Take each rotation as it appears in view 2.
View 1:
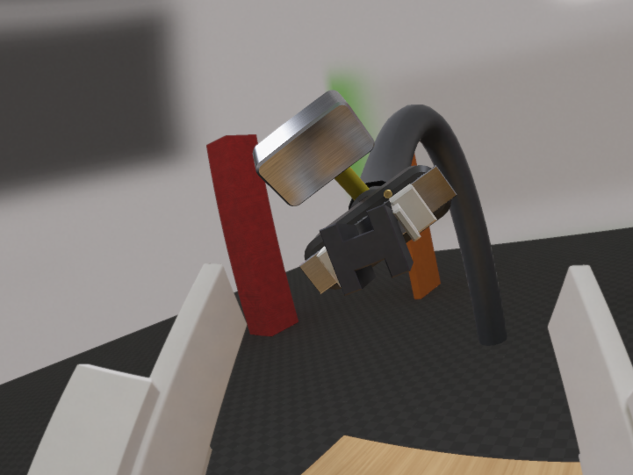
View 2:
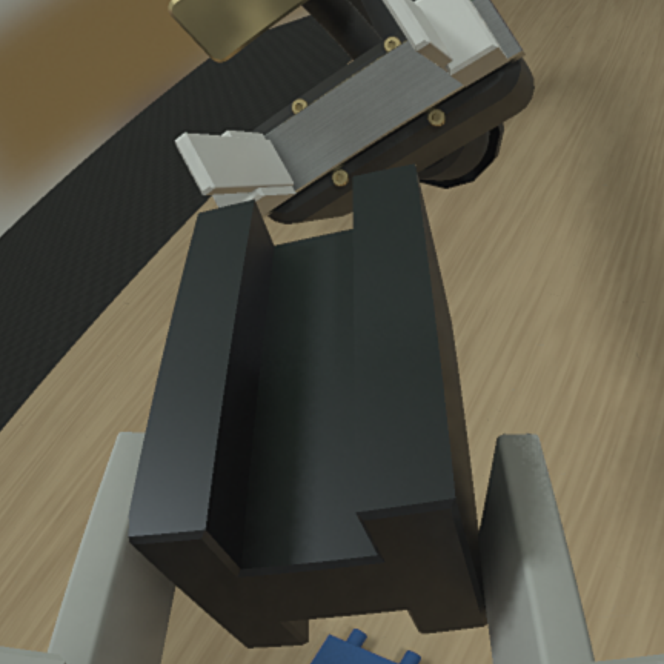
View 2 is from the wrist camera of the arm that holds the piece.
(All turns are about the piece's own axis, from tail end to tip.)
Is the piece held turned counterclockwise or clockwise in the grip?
counterclockwise
